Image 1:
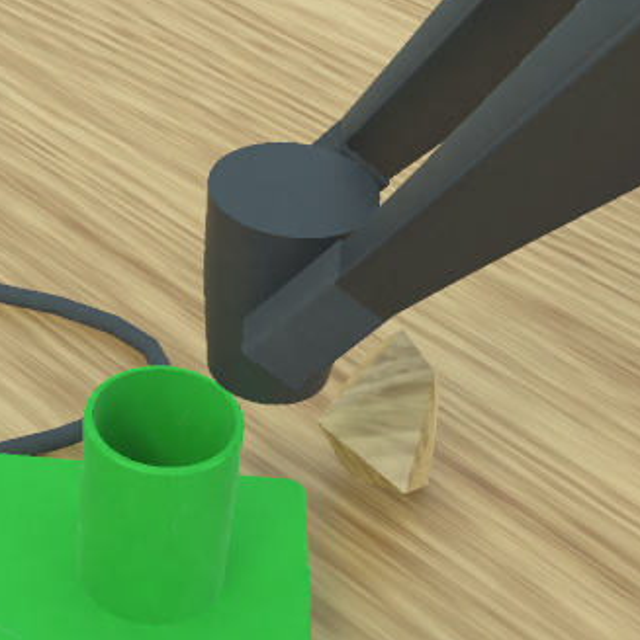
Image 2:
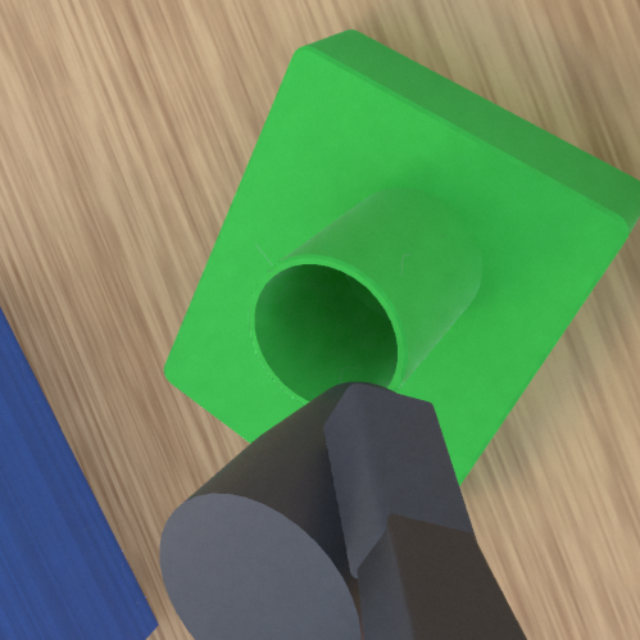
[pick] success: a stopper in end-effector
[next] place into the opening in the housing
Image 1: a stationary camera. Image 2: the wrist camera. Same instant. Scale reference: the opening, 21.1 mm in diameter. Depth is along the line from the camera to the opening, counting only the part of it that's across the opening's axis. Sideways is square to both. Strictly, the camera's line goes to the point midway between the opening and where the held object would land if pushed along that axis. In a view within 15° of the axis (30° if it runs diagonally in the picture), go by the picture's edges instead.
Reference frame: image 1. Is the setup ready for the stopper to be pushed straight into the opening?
Not yet. Shift the stopper 14 mm left. Then slide it straight in.
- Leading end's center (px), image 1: x=268, y=363
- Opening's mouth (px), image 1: x=164, y=416
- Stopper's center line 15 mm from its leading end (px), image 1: x=280, y=279
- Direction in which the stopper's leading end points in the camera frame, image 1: [-0.03, 0.79, 0.61]
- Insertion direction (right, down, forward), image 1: [-0.03, 0.79, 0.61]
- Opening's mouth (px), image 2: x=323, y=337
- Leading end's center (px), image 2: x=373, y=447
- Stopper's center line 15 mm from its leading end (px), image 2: x=319, y=514
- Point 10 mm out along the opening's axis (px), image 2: x=289, y=368
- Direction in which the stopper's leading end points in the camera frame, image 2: [0.56, -0.27, 0.78]
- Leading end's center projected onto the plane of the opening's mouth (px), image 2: x=409, y=401
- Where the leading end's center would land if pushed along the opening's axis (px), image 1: x=258, y=427
